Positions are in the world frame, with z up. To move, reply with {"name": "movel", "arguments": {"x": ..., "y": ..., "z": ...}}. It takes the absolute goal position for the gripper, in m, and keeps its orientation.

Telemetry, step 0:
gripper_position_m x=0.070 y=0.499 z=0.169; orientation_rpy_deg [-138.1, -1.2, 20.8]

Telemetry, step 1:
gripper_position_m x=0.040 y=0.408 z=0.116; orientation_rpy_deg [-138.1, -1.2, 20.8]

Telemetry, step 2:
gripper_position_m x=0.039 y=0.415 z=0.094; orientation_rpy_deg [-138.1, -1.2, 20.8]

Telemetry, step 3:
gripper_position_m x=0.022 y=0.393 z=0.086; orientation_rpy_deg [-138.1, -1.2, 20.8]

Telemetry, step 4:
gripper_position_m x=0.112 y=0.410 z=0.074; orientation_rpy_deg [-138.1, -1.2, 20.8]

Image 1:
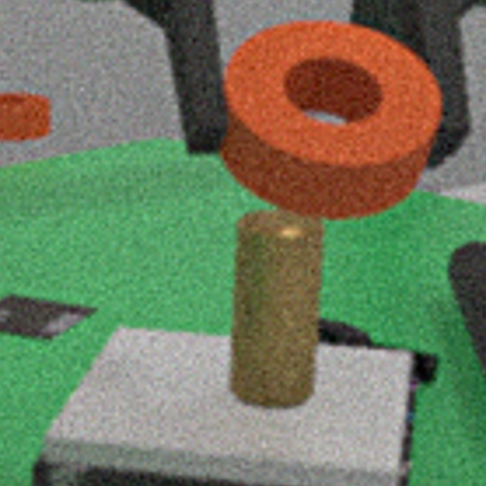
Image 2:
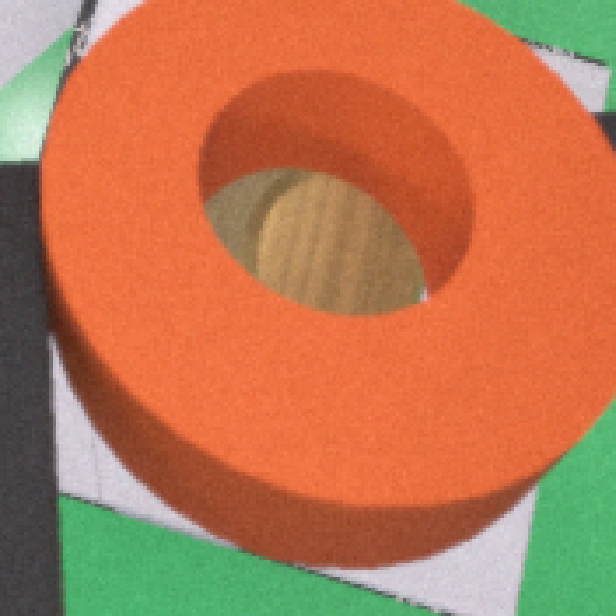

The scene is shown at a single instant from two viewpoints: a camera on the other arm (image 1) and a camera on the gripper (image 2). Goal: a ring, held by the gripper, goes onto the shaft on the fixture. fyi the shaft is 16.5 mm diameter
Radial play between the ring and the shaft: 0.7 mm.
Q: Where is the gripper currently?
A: x=0.112 y=0.410 z=0.074

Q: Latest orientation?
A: [-138.1, -1.2, 20.8]
